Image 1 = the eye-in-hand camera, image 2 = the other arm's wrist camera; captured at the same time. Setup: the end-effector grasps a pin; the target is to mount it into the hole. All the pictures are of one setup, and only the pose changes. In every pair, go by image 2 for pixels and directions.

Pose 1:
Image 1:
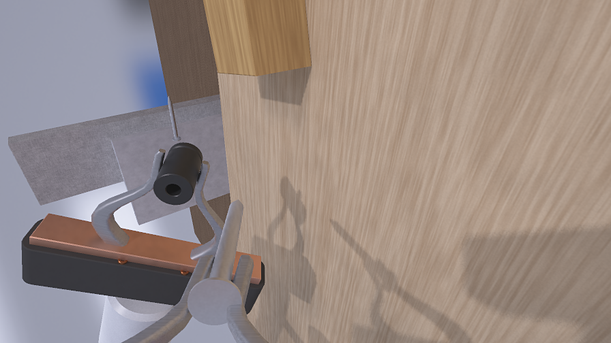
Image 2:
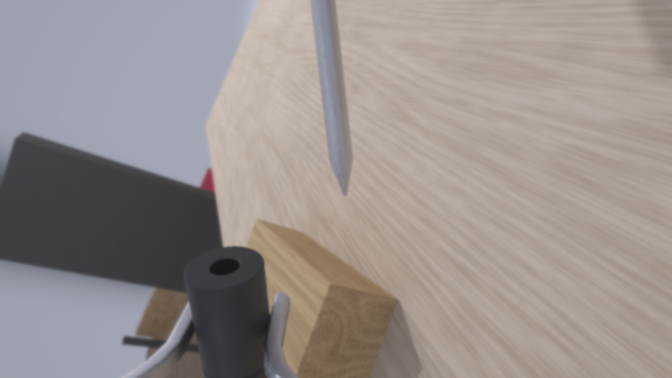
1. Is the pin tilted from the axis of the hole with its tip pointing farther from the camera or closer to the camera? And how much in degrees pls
16 deg closer
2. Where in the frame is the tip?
[345, 195]
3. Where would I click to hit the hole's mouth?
[224, 265]

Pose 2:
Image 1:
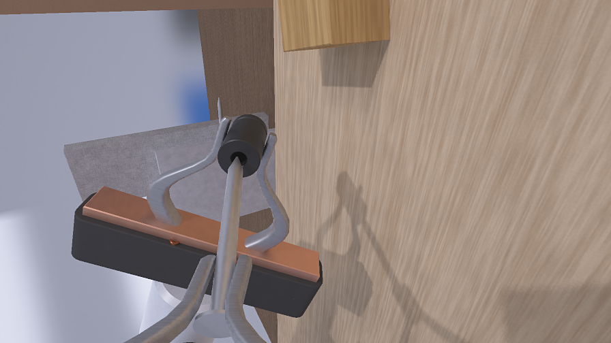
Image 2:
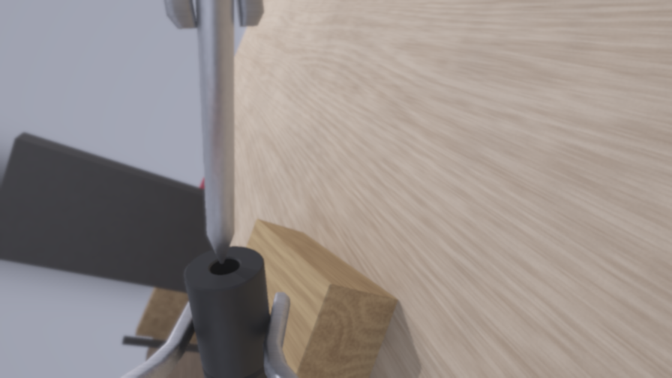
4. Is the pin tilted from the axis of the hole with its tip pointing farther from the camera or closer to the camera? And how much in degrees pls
11 deg farther
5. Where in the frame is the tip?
[221, 262]
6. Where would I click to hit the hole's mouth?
[224, 265]

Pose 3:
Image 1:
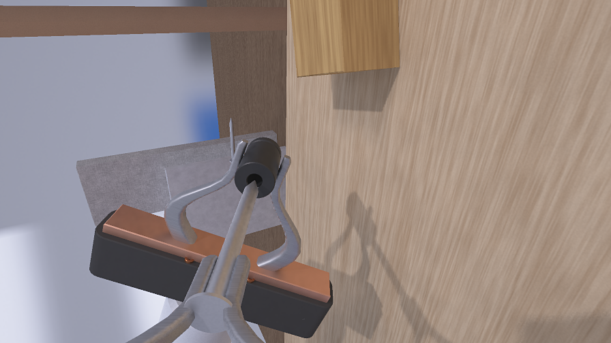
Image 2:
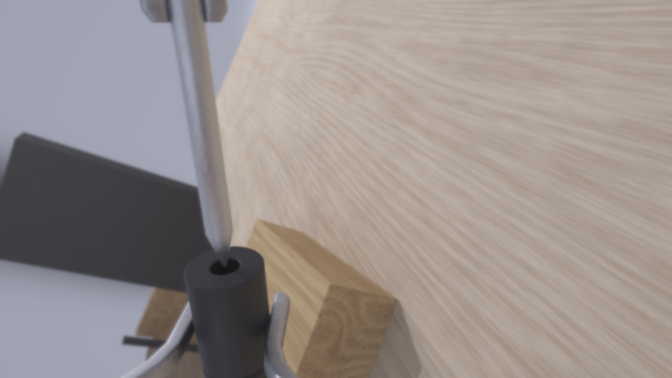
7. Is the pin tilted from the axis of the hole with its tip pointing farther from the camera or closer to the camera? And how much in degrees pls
0 deg
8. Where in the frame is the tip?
[224, 265]
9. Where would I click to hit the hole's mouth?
[224, 265]
